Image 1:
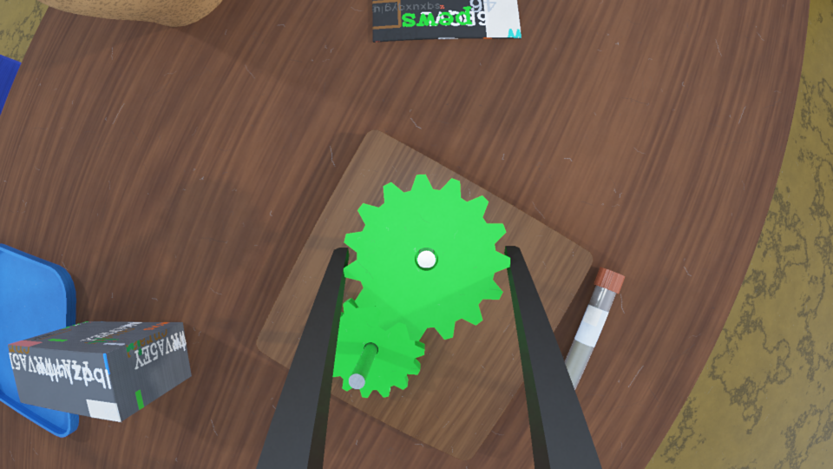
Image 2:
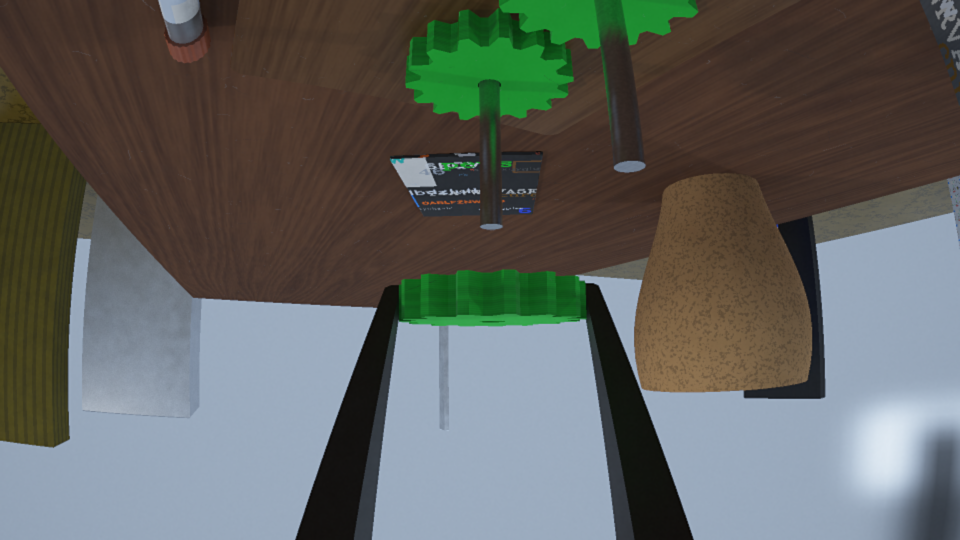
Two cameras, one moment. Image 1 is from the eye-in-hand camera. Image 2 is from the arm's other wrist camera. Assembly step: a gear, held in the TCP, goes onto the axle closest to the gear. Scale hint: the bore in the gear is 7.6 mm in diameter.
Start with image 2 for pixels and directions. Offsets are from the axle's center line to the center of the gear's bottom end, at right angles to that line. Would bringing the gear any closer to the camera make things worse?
No
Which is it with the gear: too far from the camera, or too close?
Too far from the camera, 2 mm.
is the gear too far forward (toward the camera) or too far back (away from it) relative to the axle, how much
too far back, 2 mm
